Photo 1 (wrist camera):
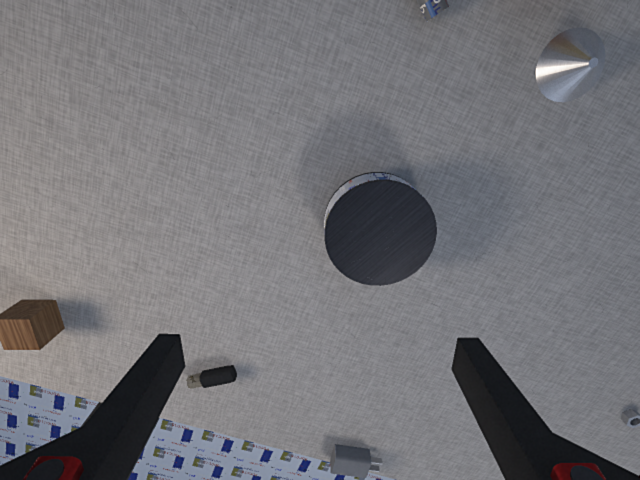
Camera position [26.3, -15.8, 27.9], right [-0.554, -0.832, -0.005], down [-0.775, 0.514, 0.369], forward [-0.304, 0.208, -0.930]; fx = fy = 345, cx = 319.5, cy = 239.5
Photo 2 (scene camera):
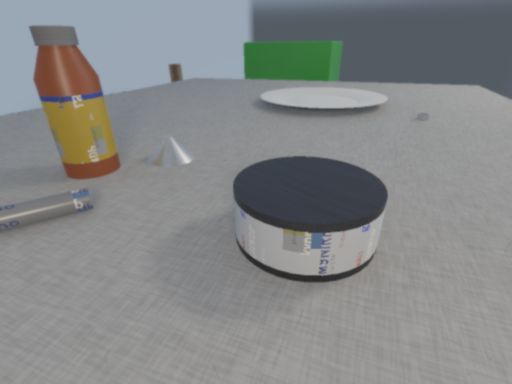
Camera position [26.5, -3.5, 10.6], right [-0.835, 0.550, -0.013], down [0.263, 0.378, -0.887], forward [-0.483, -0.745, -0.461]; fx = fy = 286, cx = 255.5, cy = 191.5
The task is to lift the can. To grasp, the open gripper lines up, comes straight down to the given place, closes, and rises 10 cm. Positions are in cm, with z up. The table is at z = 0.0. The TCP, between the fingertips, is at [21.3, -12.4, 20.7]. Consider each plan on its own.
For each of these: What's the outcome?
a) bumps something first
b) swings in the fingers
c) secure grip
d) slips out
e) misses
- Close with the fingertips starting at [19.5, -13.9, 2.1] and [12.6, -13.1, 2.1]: a
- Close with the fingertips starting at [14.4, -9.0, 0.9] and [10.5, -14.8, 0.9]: d
